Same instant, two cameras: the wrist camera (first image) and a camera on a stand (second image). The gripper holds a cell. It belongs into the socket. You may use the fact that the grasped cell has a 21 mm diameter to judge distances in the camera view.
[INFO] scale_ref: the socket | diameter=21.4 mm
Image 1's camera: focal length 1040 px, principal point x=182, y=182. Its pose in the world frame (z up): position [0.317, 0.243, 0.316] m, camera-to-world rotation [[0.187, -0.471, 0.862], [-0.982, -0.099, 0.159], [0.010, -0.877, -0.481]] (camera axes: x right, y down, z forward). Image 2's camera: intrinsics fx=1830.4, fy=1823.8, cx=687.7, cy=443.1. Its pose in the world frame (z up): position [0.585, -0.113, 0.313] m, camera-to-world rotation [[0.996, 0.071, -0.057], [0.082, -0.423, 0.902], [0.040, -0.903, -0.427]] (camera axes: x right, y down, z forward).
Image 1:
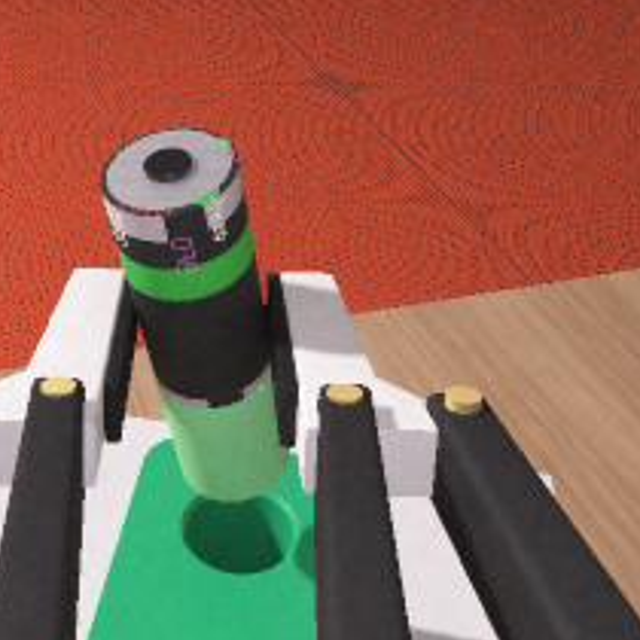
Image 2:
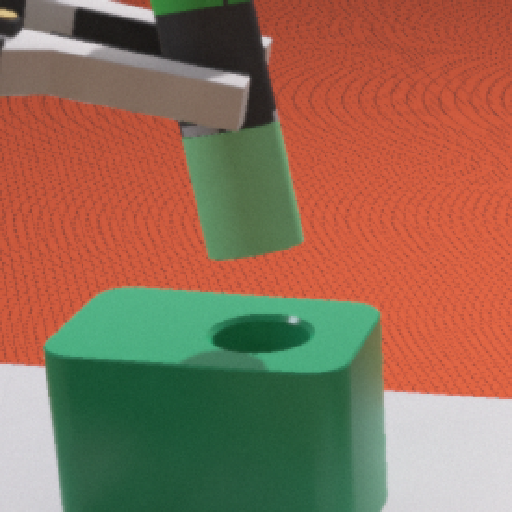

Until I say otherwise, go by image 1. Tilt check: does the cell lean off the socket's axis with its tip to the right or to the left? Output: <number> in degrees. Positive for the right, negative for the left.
10
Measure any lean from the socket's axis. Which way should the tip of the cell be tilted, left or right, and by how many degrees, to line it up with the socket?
Left, 10 degrees
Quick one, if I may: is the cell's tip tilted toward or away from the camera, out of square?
Away
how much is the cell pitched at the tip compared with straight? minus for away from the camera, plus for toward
-11°
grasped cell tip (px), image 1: x=234, y=454
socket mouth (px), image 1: x=240, y=526
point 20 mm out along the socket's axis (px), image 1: x=244, y=450
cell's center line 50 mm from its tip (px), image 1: x=190, y=265
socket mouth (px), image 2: x=261, y=333
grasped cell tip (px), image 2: x=257, y=250
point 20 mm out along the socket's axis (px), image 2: x=255, y=248
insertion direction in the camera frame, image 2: [-0.04, 0.90, 0.43]
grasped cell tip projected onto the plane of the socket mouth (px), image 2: x=262, y=330
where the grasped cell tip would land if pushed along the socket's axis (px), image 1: x=231, y=526
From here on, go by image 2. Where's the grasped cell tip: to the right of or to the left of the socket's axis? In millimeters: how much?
right, 0.3 mm
